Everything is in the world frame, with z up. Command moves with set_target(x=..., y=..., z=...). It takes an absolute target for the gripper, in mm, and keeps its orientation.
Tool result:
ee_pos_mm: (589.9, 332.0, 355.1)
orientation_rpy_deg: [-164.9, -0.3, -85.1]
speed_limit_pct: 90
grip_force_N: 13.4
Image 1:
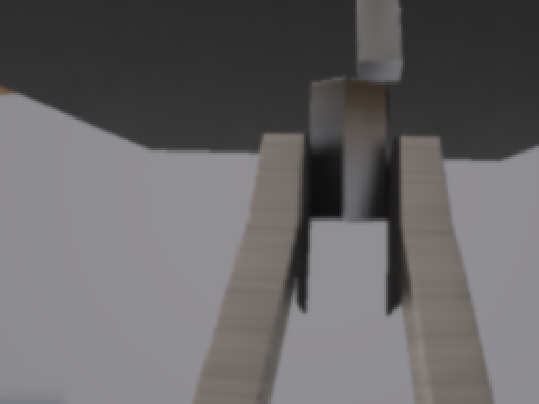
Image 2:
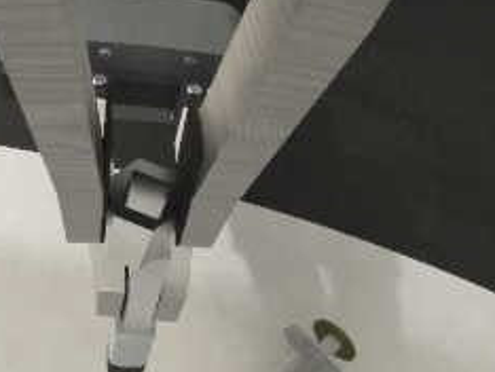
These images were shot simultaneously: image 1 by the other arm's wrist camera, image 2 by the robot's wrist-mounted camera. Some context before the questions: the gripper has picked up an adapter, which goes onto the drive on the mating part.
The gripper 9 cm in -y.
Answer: set_target(x=589.9, y=242.0, z=355.1)
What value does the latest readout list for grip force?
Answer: 13.4 N
